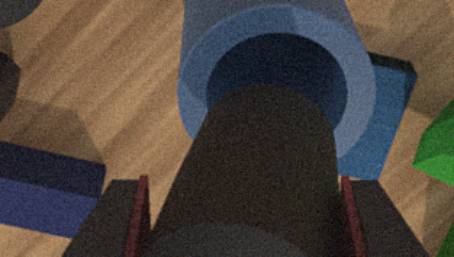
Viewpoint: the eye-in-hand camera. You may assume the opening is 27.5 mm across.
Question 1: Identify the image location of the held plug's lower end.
(267, 142)
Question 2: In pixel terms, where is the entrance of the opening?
(276, 96)
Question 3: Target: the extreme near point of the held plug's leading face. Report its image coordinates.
(259, 83)
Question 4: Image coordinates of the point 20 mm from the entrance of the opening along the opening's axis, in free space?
(287, 162)
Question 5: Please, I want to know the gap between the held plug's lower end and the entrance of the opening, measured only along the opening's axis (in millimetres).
10.2
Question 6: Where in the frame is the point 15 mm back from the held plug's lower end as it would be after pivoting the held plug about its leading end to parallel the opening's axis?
(274, 199)
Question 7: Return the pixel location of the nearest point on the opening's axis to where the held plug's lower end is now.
(281, 127)
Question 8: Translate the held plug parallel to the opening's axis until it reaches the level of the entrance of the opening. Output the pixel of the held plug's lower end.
(263, 110)
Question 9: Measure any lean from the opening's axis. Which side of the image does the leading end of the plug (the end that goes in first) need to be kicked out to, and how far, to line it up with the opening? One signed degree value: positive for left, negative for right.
11°
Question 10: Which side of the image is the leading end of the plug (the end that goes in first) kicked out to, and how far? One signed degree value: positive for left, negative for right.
-11°
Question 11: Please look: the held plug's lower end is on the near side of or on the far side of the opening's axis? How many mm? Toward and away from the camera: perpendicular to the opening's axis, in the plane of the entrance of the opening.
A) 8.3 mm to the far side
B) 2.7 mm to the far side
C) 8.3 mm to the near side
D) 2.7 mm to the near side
B
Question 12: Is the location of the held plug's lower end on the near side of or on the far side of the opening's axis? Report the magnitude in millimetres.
2.7 mm to the far side
